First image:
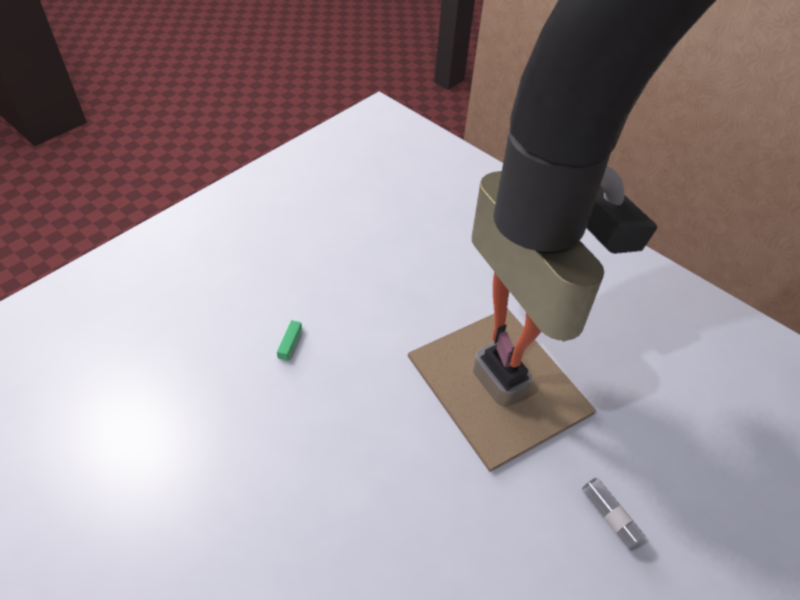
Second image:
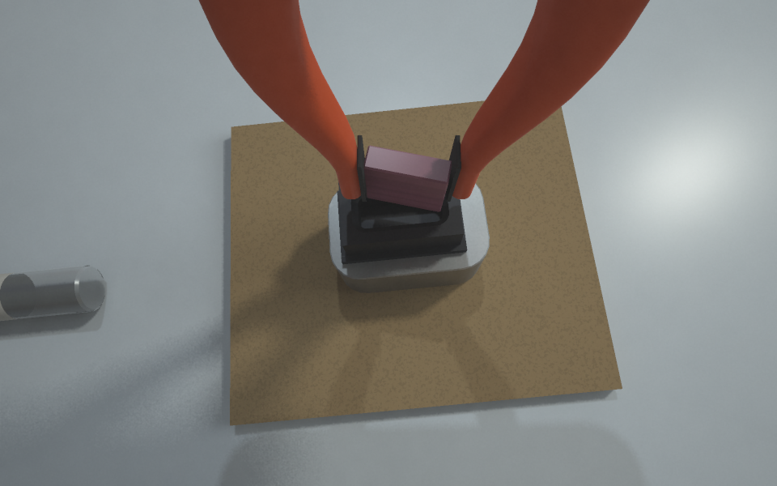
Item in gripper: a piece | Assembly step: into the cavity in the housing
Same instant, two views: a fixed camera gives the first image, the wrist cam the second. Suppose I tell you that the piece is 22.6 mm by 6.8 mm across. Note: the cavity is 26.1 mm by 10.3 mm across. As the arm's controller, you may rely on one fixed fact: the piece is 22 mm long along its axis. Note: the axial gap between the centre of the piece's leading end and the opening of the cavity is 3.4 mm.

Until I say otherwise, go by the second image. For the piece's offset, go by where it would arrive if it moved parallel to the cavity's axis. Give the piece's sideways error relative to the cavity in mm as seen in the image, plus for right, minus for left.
+2.0 mm
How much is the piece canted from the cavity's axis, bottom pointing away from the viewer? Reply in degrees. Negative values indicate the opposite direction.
0.9
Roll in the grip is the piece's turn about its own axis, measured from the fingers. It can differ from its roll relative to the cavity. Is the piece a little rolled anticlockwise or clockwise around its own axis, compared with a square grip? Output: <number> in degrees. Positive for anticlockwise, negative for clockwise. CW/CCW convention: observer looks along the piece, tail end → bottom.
-11.8
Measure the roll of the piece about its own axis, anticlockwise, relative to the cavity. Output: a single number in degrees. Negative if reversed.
-17.0
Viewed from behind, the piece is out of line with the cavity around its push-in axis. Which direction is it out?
Clockwise
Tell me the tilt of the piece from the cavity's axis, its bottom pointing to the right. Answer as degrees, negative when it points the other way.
-2.4
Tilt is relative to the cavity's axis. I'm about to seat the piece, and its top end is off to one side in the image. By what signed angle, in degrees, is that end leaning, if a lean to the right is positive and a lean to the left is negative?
2.4°
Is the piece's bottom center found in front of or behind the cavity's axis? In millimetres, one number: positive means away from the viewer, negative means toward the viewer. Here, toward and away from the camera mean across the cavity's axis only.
2.5
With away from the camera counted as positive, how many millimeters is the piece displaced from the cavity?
2.5 mm
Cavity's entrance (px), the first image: (506, 359)
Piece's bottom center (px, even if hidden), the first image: (503, 356)
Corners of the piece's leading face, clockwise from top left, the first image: (496, 348), (502, 347), (511, 365), (504, 367)
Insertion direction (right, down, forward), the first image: [-0.03, 0.63, 0.77]
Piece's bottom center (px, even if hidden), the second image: (405, 195)
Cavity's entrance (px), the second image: (399, 207)
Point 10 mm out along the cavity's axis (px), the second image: (398, 194)
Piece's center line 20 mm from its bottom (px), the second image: (407, 166)
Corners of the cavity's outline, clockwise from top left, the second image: (356, 196), (439, 187), (443, 218), (358, 227)
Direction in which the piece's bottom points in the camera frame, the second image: [0.00, 0.27, 0.96]
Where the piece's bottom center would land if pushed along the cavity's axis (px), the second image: (405, 199)
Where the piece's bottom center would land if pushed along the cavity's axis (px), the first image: (503, 359)
